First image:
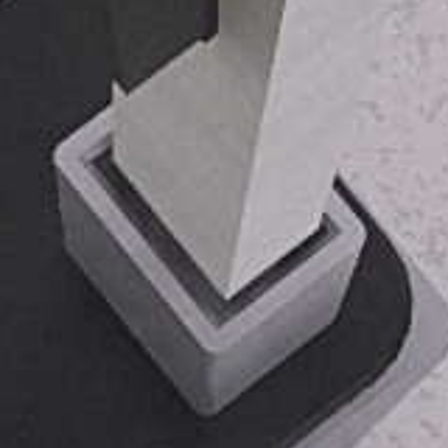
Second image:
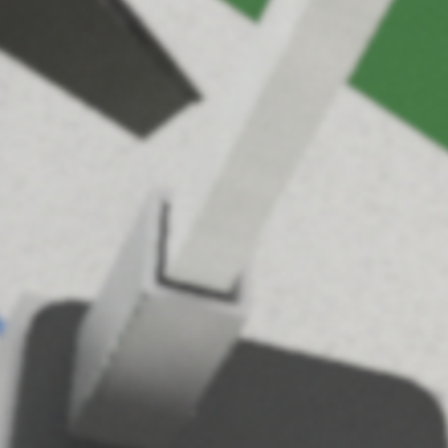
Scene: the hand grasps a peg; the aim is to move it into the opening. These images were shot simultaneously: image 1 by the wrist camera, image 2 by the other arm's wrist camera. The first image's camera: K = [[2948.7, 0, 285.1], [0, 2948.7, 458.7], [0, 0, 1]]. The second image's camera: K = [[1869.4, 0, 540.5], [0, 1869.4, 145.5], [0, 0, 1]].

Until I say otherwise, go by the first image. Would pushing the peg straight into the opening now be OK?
Yes. It's lined up and straight, so push it straight in.
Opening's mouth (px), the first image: (210, 194)
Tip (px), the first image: (215, 194)
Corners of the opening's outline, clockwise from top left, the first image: (90, 158), (201, 72), (330, 230), (218, 317)
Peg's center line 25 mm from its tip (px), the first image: (226, 120)
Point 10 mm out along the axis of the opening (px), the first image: (213, 167)
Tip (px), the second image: (199, 246)
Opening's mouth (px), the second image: (200, 249)
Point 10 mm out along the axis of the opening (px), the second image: (224, 206)
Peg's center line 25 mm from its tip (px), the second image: (258, 134)
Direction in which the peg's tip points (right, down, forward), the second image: [-0.44, 0.66, 0.60]
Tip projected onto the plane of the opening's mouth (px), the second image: (198, 247)
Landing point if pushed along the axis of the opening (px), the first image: (215, 194)
